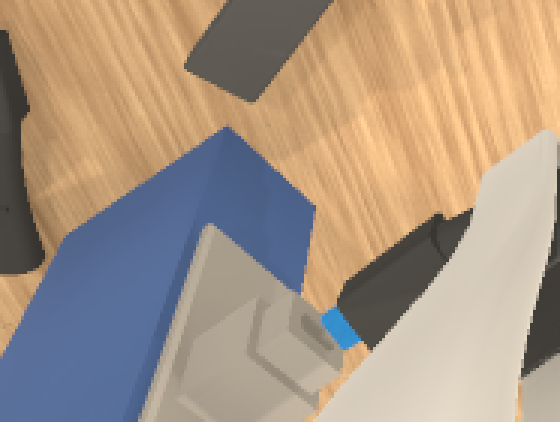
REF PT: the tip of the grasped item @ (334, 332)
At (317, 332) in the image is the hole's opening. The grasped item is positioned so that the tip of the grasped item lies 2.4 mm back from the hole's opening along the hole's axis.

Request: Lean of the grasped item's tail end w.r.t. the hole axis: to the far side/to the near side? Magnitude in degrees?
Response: near side, 1 degree
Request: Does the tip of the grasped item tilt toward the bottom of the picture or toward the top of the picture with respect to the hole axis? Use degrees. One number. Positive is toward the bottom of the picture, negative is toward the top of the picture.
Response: -1
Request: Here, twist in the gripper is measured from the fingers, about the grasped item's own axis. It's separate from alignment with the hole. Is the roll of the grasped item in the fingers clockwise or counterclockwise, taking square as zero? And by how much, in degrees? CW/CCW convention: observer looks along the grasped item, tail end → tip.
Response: Can't tell exactly from this view: probably between 22 degrees clockwise and 6 degrees counterclockwise. A closer look or another angle would help.
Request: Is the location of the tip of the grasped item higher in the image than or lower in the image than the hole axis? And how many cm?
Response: lower, 0.2 cm
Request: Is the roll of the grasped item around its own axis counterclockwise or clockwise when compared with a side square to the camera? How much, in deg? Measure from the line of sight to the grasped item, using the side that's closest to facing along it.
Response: Hard to tell from this view: somewhere between 5 degrees counterclockwise and 33 degrees counterclockwise. A closer look or another angle would help.
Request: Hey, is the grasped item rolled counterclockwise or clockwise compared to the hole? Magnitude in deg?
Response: Unclear from this view: probably between 30 degrees clockwise and 2 degrees clockwise. A closer look or another angle would help.
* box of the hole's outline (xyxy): [300, 314, 334, 350]
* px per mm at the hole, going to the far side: 3.3
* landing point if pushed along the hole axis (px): (323, 339)
